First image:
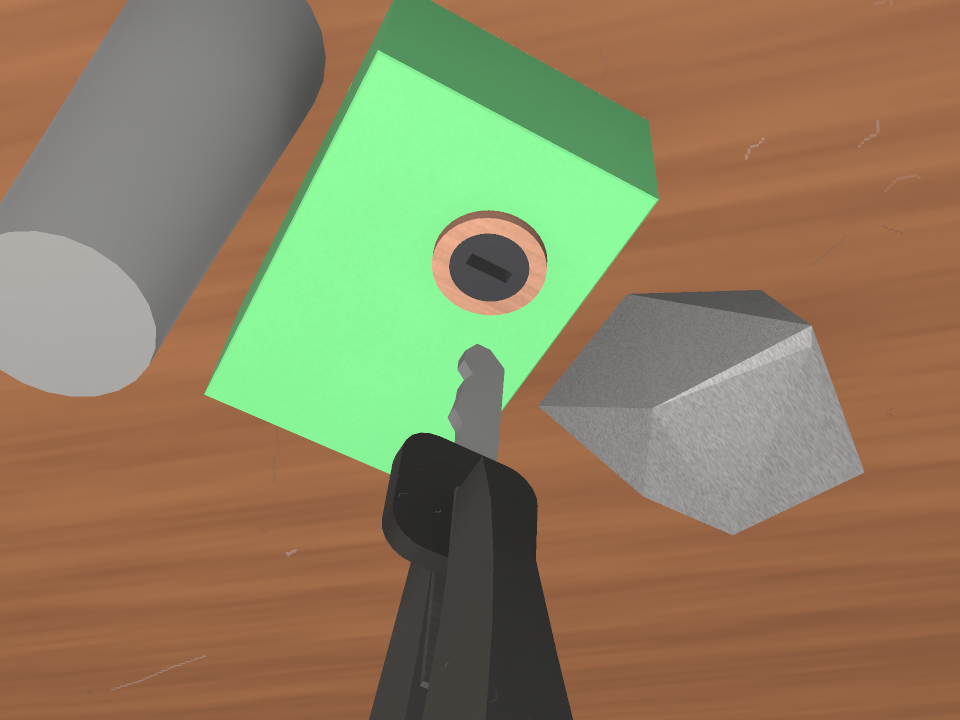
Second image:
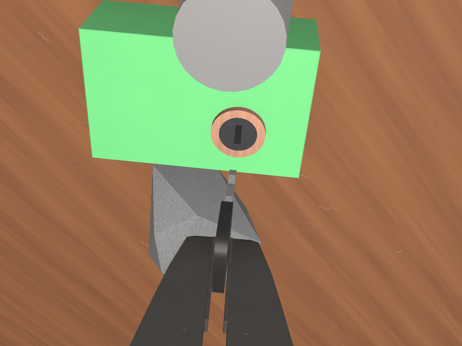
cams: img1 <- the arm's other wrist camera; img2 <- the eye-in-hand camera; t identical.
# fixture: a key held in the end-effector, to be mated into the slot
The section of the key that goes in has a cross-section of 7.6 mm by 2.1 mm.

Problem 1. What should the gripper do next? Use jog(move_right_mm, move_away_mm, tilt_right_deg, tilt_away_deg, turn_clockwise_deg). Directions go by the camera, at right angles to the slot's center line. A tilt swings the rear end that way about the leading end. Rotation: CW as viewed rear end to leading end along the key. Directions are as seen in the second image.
jog(0.0, 0.0, 0, 0, 0)
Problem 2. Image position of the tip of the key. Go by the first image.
(480, 351)
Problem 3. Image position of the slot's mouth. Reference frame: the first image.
(489, 268)
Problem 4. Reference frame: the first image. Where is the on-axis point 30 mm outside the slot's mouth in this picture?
(477, 378)
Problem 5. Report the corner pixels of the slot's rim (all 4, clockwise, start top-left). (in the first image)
(472, 253), (512, 273), (505, 283), (465, 263)
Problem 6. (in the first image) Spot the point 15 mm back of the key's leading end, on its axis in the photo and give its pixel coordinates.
(473, 415)
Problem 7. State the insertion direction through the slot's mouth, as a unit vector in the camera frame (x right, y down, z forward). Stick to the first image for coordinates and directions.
[0.06, -0.61, 0.79]
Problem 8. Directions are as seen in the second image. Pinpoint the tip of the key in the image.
(232, 172)
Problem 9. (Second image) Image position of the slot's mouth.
(237, 134)
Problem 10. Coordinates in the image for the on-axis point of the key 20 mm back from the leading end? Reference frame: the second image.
(227, 213)
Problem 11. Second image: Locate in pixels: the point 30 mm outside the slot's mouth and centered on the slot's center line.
(231, 185)
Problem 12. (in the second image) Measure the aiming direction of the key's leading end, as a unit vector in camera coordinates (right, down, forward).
[0.08, -0.58, 0.81]
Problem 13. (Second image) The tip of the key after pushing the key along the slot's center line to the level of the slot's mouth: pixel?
(238, 134)
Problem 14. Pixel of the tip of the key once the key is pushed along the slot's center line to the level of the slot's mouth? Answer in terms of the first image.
(489, 268)
